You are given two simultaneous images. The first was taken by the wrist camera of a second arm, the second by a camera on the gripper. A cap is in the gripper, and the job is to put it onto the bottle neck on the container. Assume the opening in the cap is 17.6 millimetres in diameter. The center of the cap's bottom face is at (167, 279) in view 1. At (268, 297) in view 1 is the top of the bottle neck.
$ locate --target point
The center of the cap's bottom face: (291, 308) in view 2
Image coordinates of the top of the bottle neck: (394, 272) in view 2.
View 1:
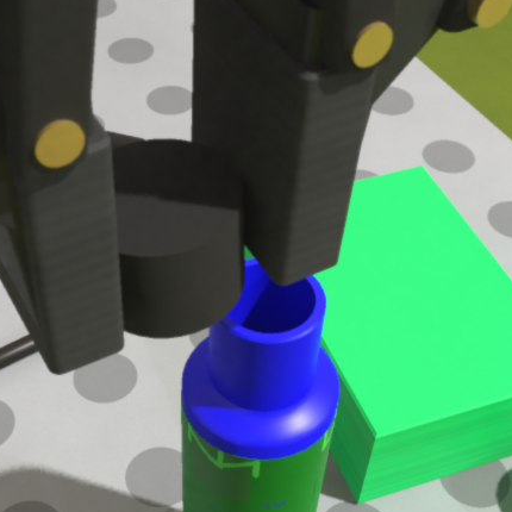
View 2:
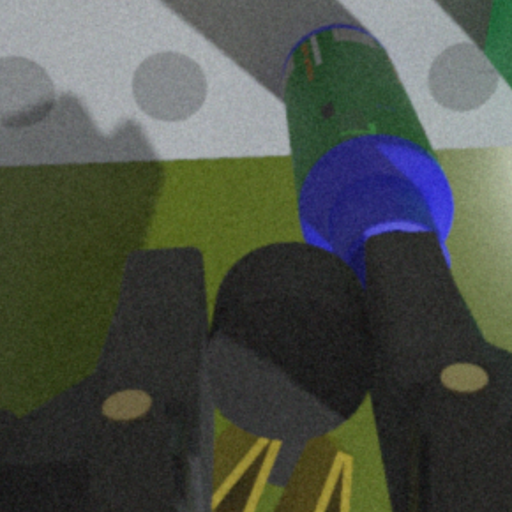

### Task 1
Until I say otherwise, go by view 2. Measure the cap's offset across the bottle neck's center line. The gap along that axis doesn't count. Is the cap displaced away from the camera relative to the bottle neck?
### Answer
No

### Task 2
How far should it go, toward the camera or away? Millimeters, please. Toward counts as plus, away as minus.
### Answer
-3 mm

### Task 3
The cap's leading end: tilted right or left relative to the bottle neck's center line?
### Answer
right

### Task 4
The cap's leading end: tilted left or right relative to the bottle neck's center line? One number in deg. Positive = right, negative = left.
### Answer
4

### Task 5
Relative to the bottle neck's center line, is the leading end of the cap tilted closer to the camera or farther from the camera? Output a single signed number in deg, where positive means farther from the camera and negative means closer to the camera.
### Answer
1

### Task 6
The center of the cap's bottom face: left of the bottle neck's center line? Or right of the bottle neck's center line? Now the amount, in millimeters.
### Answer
15 mm left

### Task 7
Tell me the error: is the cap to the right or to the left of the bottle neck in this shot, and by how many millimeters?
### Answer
To the left, 15 millimeters
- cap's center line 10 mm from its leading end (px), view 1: (160, 224)
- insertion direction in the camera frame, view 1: [0.00, 0.64, 0.76]
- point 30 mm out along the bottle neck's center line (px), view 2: (429, 392)
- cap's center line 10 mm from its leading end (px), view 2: (289, 348)
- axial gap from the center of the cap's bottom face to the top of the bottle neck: 10 mm
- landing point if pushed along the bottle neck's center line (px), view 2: (287, 272)
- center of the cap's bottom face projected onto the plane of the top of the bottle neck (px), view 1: (168, 330)

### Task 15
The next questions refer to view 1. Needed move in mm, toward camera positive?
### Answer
-7 mm

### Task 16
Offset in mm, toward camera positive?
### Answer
7 mm

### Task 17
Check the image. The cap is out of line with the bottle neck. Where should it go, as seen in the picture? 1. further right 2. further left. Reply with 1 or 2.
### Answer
1
